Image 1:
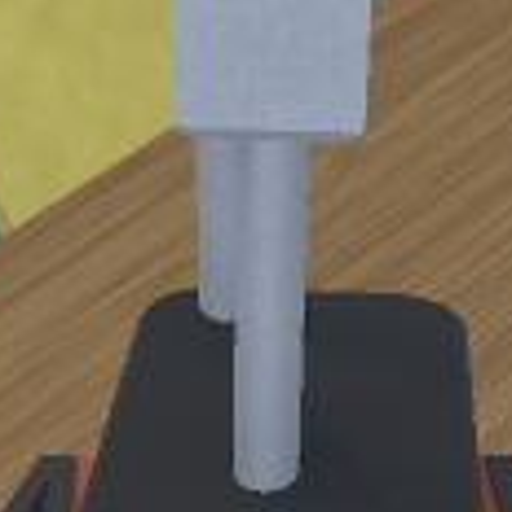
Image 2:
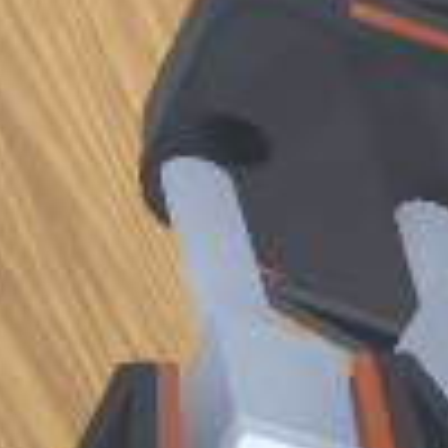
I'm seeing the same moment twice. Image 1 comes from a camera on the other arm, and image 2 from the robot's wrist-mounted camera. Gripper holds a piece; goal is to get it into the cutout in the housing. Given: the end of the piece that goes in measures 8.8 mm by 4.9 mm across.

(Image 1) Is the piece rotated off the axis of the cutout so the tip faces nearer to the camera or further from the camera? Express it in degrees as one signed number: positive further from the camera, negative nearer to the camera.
5
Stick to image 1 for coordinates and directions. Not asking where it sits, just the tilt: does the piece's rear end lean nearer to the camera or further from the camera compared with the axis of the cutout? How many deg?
5° nearer
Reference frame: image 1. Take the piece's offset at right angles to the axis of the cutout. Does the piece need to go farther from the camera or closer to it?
Closer to the camera, by 2.5 mm.
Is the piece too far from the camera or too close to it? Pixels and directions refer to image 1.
Too far from the camera, by 2.5 mm.
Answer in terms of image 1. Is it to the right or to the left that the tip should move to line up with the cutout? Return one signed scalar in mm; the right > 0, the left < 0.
5.3
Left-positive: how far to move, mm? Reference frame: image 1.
-5.3 mm
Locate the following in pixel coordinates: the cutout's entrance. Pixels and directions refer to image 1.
[284, 323]
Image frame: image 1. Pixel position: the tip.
[225, 297]
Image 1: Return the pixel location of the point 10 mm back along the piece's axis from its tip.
[226, 194]
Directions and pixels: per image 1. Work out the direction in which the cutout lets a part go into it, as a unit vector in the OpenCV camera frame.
[0.00, 0.83, 0.55]
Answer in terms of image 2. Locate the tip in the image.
[197, 179]
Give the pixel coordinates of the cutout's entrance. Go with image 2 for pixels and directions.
[234, 140]
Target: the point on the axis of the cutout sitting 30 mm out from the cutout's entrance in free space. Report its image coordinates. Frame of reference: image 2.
[245, 254]
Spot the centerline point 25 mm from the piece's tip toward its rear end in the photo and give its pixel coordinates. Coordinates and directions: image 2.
[223, 282]
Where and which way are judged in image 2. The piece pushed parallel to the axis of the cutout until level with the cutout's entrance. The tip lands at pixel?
[196, 174]
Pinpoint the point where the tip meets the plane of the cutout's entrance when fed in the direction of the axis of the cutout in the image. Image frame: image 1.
[225, 311]
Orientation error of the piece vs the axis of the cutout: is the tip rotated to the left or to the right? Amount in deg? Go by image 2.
5° left
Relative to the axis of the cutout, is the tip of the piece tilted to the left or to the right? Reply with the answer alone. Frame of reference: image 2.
Left
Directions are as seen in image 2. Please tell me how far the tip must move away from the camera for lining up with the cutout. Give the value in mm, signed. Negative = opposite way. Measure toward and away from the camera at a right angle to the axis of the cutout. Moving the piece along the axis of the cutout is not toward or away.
-3.7
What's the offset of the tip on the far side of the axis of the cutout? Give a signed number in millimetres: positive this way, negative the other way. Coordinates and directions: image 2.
3.7
